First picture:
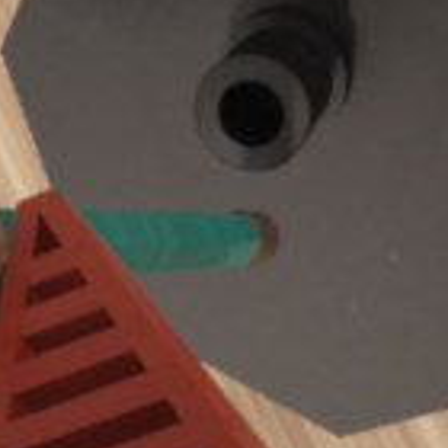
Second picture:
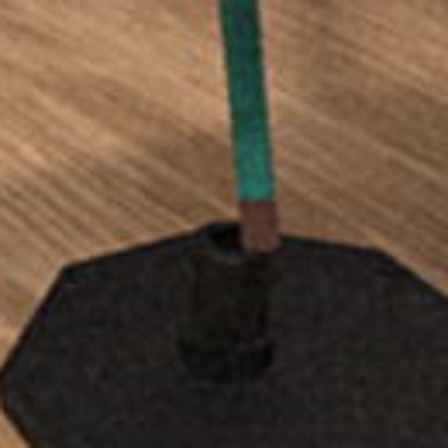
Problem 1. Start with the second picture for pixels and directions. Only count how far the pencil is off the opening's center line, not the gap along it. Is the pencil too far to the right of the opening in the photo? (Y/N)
Y
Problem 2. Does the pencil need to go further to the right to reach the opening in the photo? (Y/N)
N
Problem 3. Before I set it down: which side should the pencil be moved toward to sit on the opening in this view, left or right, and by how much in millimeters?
Left, 5.8 millimeters
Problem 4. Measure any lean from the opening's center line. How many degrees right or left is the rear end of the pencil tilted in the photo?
9° left.
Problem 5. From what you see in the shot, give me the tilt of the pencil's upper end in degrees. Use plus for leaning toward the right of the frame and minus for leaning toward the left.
-9°
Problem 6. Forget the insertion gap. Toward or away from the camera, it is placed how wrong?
Too much toward the camera
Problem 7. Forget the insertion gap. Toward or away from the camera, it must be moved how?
Away from the camera
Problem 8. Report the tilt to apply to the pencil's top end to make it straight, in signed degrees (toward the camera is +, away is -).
+15°
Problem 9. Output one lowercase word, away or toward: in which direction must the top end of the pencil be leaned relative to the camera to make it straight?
toward
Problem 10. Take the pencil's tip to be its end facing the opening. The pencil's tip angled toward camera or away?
toward
